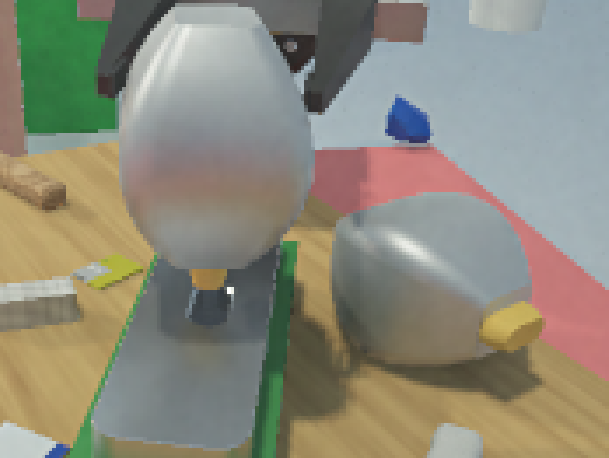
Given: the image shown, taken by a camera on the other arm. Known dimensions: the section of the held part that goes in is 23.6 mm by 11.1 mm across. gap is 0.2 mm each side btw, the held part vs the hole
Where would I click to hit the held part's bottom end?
(206, 274)

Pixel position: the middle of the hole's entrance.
(211, 303)

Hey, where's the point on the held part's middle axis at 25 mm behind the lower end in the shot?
(209, 200)

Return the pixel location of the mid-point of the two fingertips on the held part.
(207, 94)

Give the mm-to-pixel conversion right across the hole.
3.2

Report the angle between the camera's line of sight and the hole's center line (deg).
58

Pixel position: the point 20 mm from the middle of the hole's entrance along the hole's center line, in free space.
(213, 246)

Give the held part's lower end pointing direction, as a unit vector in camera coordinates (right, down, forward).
[-0.04, 0.87, 0.49]

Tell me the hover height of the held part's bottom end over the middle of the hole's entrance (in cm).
0.94

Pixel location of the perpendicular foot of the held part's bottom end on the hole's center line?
(212, 277)

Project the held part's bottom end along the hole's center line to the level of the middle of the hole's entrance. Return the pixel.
(206, 300)

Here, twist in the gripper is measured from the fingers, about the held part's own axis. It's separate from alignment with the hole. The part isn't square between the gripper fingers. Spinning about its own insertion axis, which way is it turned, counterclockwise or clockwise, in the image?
counterclockwise

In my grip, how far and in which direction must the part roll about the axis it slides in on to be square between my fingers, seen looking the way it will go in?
12° clockwise

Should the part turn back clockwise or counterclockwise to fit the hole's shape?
clockwise

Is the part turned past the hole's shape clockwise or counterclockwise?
counterclockwise
